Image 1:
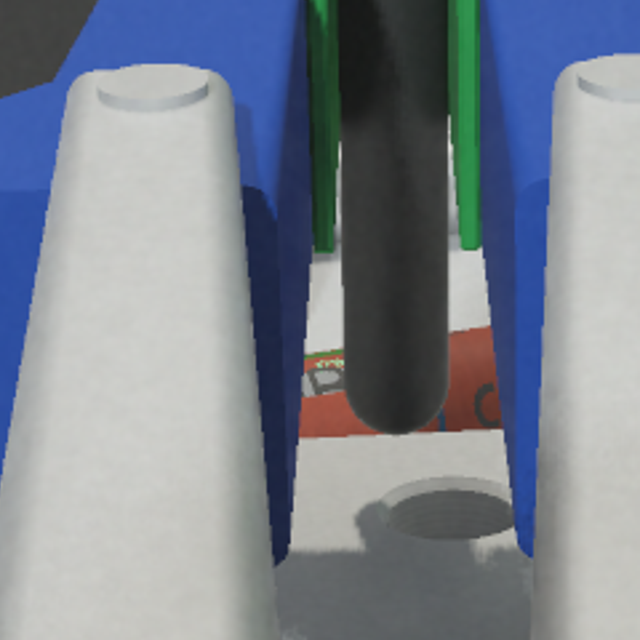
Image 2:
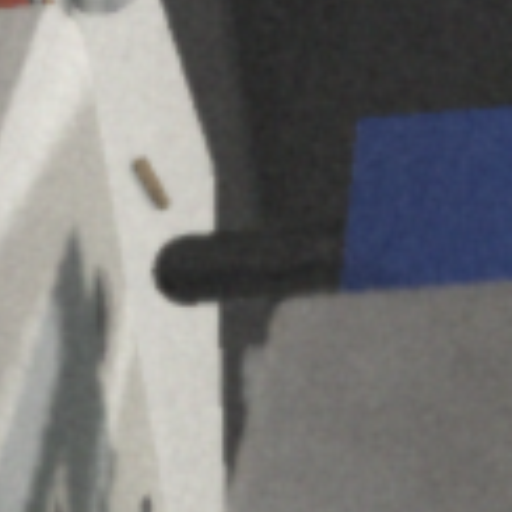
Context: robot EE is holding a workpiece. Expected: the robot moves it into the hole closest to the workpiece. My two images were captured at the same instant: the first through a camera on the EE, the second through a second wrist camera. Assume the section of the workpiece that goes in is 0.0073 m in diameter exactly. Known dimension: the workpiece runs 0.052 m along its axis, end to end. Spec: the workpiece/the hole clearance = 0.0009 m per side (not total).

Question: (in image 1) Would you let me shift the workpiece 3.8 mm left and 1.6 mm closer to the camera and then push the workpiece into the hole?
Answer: No. That move goes the wrong way. Tilt the workpiece's rear end 2° farther from the camera, pivoting on its leading end. Shift the workpiece 3.8 mm right and 1.6 mm closer to the camera. Then push it straight in.
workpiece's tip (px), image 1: (397, 429)
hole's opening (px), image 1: (452, 507)
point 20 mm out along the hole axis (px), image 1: (451, 234)
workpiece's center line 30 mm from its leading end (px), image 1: (392, 13)
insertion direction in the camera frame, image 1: [-0.01, 0.97, 0.25]
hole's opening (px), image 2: (106, 319)
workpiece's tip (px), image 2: (153, 273)
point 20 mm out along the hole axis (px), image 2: (298, 296)
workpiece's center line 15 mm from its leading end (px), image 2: (296, 259)
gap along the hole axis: 5.2 mm
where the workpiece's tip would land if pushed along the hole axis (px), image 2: (103, 279)
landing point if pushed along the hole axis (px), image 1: (397, 498)
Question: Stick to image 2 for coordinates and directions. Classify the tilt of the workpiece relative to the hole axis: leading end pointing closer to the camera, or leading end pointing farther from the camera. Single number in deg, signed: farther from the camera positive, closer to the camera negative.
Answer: 2
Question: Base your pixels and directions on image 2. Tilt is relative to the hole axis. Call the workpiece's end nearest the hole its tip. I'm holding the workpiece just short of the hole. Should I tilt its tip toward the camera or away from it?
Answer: Toward the camera.
